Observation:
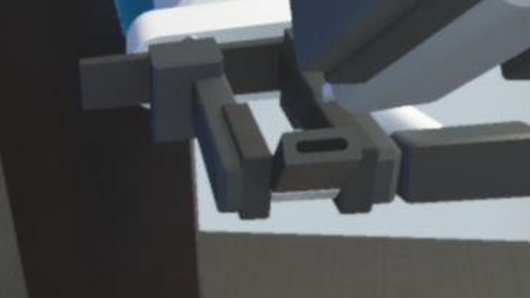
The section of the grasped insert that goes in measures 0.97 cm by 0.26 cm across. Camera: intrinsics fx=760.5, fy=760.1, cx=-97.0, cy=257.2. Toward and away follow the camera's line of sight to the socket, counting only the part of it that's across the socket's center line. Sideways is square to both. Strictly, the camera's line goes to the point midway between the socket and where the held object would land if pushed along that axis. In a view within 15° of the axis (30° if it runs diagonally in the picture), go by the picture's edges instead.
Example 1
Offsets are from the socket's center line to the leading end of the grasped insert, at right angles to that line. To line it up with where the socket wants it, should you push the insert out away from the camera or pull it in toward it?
Pull in
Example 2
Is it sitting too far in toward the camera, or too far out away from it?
Too far out away from it
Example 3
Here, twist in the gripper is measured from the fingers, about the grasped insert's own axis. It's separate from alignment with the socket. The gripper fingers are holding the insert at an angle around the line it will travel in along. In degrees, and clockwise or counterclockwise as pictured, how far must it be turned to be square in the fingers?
8 degrees, clockwise
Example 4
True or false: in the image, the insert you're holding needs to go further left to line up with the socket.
False
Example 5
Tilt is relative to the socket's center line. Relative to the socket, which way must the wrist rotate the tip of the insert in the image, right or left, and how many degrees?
Right, 17 degrees
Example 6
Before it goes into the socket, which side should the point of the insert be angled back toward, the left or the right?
It should be angled back toward the right.
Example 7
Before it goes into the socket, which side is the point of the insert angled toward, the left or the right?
It's angled toward the left.
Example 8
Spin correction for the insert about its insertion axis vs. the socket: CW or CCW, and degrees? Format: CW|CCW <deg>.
CW 10
